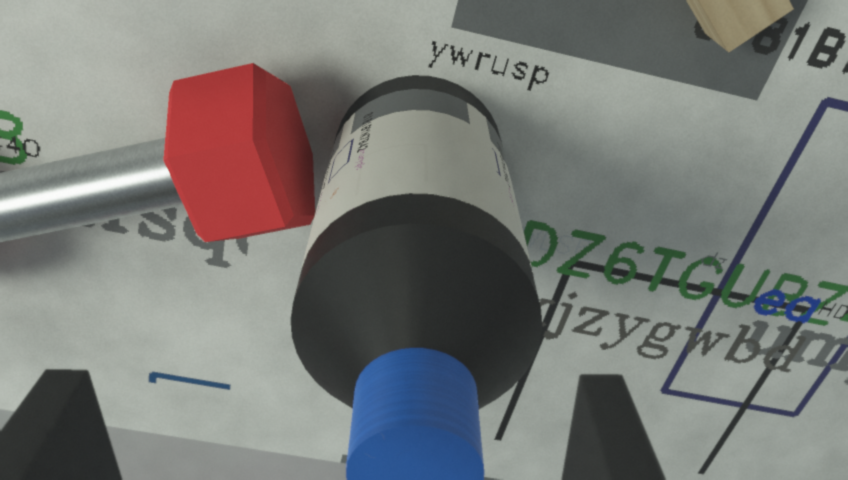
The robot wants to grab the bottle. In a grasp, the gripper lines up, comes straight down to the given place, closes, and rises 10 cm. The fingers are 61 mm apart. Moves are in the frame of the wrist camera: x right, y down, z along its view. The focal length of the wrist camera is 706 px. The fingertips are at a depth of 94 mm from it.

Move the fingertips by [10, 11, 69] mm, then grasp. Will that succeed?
Yes

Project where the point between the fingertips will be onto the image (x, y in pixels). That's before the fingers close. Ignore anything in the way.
[416, 399]

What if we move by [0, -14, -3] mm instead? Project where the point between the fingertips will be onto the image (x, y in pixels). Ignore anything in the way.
[336, 328]

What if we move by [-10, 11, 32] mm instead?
[306, 446]

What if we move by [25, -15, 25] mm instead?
[508, 301]

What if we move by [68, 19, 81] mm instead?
[651, 419]
